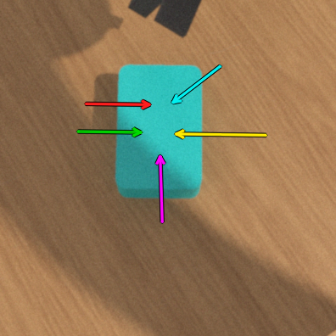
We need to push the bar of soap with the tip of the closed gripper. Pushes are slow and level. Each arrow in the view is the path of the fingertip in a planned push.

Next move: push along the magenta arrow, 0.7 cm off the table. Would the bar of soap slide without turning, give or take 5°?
Yes.
